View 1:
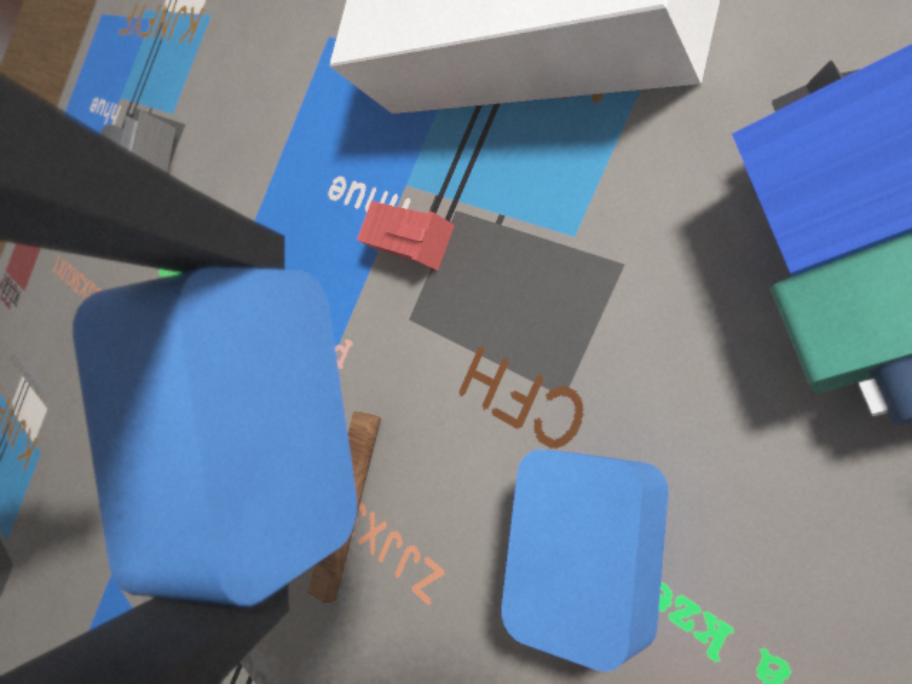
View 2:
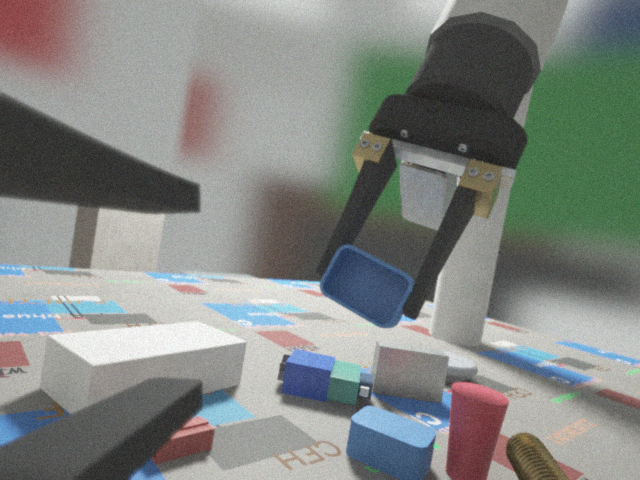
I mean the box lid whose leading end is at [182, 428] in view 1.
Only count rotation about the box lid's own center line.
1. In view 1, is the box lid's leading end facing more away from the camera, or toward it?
Away
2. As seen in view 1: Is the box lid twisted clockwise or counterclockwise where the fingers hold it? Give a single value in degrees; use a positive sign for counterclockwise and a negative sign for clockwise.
6
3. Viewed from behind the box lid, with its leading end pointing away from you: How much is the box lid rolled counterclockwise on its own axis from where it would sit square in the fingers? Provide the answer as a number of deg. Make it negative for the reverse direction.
6
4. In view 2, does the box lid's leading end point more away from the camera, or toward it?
Toward
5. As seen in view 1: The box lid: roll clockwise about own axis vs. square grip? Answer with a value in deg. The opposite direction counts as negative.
-6
